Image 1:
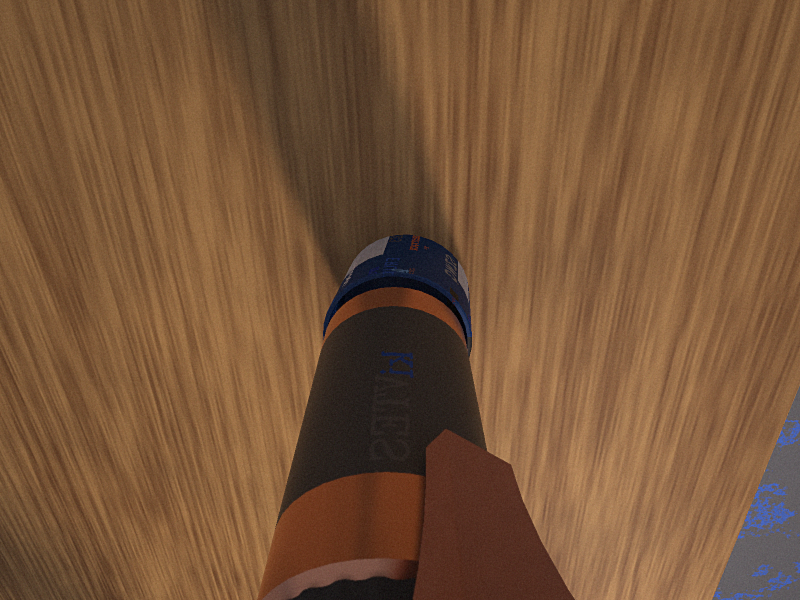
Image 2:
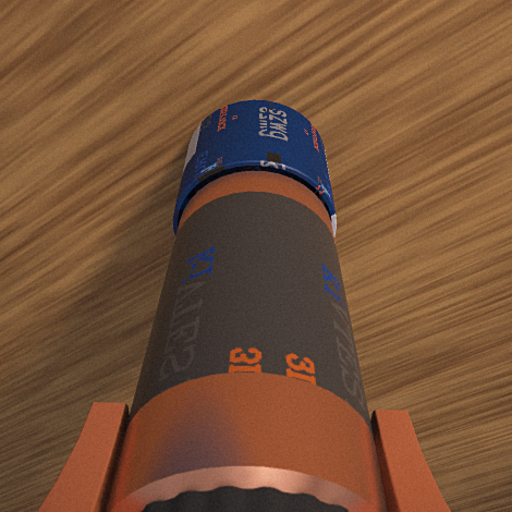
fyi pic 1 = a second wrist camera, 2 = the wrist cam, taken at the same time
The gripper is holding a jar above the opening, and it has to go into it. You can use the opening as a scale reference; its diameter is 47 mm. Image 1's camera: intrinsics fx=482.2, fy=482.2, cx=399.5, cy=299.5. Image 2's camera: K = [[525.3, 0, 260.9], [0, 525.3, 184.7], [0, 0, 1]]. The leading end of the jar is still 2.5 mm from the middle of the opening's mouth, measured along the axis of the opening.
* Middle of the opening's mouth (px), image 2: x=254, y=229
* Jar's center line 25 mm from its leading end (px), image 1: x=393, y=396
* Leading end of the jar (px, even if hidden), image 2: x=255, y=234
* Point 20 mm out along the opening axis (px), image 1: x=389, y=376
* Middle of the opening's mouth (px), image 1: x=396, y=341

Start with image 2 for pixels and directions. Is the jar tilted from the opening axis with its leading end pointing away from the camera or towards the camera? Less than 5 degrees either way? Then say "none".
Away

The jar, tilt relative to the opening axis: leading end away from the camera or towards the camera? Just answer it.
Away
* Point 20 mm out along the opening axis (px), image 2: x=253, y=277
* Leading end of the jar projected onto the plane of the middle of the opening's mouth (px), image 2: x=255, y=229
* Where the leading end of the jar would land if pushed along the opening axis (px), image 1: x=395, y=342
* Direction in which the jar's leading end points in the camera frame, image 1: [0.01, -0.49, 0.87]

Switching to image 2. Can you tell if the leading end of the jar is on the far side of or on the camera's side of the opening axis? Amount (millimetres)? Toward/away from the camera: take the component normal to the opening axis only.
0.0 mm
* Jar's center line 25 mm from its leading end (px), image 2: x=254, y=290
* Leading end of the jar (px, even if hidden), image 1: x=394, y=345
